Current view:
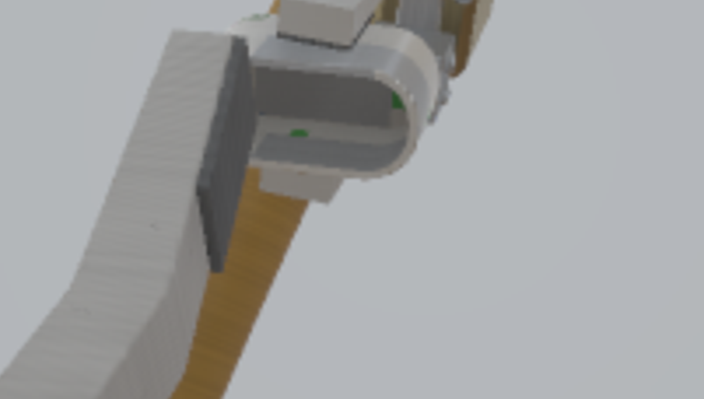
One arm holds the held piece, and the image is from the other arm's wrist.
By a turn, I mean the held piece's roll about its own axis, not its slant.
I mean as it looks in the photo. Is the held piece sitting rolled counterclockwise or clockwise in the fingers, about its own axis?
Counterclockwise
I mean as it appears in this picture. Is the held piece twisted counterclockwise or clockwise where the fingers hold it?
Counterclockwise
